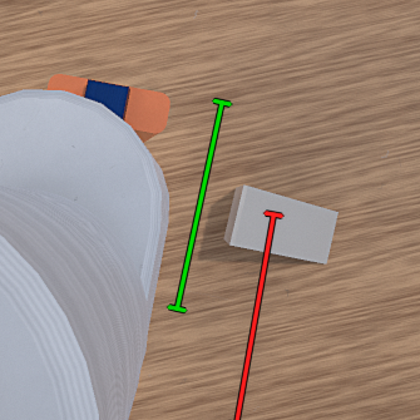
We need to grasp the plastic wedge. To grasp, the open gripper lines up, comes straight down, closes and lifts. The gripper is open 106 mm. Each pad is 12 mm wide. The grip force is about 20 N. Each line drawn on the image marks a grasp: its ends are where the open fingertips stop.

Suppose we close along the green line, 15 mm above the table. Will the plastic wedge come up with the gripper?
No.
